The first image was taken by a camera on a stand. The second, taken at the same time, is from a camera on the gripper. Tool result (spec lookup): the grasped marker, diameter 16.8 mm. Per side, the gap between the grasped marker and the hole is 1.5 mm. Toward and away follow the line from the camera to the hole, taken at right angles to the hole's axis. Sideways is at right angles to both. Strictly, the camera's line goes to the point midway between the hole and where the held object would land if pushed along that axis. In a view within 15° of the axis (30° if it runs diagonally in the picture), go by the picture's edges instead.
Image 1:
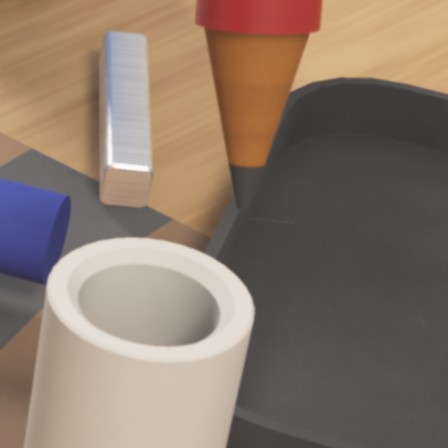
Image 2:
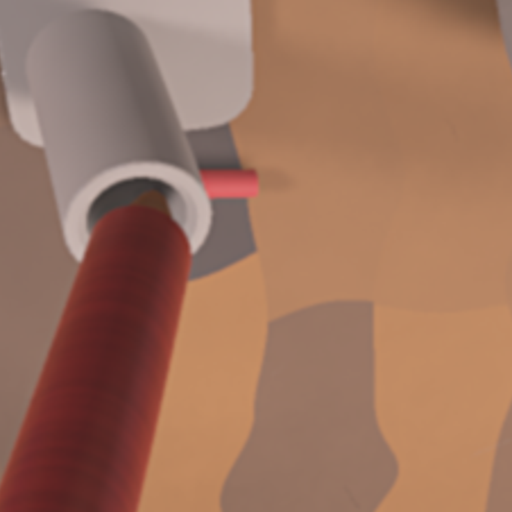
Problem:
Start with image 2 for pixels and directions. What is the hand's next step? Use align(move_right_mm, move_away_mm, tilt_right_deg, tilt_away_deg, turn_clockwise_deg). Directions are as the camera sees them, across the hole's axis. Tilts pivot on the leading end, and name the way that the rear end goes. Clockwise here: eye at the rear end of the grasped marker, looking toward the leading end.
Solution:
align(-5.2, 14.4, 14, 17, 0)
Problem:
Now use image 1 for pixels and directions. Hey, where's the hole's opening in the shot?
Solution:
(150, 295)
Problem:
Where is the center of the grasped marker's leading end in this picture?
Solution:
(242, 207)
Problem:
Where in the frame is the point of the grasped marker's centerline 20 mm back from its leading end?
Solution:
(254, 63)
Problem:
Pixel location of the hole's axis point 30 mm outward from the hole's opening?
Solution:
(184, 107)
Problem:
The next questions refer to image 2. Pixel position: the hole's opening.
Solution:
(138, 223)
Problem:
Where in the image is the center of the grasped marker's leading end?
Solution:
(157, 189)
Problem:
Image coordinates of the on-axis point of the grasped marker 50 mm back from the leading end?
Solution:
(118, 330)
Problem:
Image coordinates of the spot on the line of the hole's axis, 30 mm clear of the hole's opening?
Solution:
(168, 331)
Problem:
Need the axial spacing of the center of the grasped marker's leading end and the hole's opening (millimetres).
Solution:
9.4 mm
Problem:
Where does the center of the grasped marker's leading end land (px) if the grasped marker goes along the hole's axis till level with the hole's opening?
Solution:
(147, 158)
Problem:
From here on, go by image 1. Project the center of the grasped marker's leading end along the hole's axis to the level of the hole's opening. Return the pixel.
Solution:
(231, 263)
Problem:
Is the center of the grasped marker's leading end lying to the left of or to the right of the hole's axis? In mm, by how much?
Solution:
right, 10.1 mm
